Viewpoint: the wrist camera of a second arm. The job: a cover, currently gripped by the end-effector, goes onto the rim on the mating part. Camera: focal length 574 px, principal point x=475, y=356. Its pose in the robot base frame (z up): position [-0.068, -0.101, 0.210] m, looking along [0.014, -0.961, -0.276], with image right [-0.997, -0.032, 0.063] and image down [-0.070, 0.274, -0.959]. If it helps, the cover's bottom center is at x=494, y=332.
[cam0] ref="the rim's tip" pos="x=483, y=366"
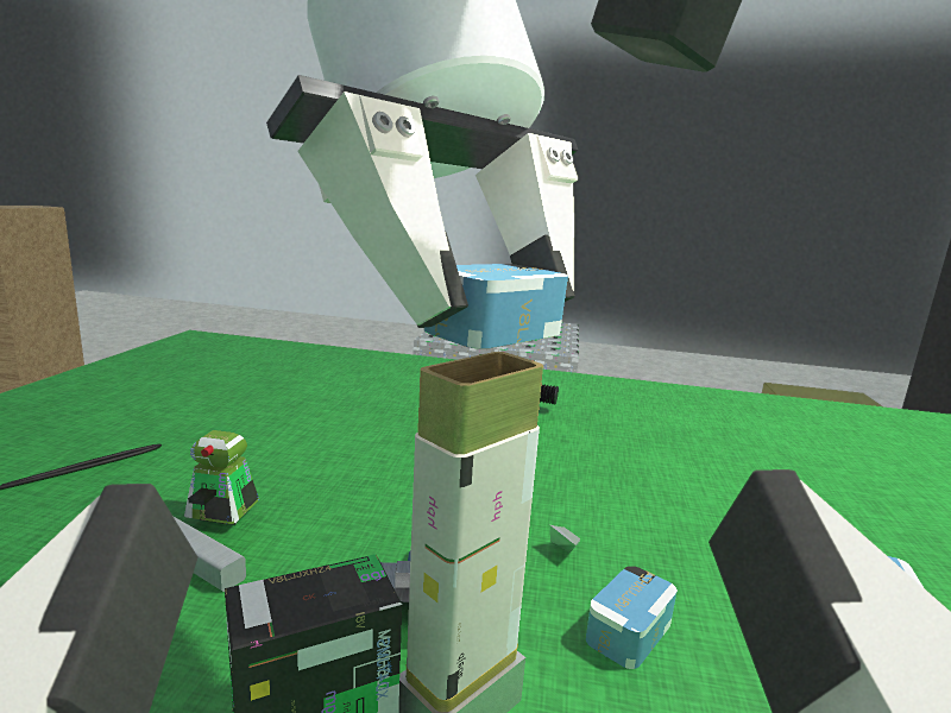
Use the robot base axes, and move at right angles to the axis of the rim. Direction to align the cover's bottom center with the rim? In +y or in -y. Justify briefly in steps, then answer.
Move right ≈ -2.7 mm, along [-1.00, 0.01, 0.00]
Move away from the camera ≈ -3.0 mm, along [-0.01, -1.00, 0.00]
y: -2.7 × 0.01 + -3.0 × -1.0 = 3.0 mm
=> +y
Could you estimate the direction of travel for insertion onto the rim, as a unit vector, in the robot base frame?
[0.00, 0.00, -1.00]
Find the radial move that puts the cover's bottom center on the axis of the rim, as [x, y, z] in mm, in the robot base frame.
[2.7, 3.0, 0.0]
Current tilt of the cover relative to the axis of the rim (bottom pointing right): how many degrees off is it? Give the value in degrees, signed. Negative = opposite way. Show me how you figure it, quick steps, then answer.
Bottom at x=494, y=332
20 mm back along its center line: x=500, y=274
If it were straight, that would be at x=498, y=274
The difference has a component of 2.1 px right
At about 2.97 px/mm, that's 2.1 / 2.97 = 0.7 mm
Its rear end leans asin(0.7 / 20) = 2° that way, so its bottom points left
=> -2
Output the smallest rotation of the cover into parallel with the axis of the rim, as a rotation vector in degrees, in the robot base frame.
[0, 2, 0]
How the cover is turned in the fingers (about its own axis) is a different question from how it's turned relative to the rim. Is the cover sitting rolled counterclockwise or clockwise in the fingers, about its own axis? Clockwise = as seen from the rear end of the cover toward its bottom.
counterclockwise
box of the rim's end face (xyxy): [416, 350, 547, 387]
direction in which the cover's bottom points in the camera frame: [-0.10, 0.96, 0.27]
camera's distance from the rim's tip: 19.9 cm
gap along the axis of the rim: 11.8 mm
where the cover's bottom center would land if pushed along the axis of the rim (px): x=491, y=364
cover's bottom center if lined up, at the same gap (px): x=486, y=333
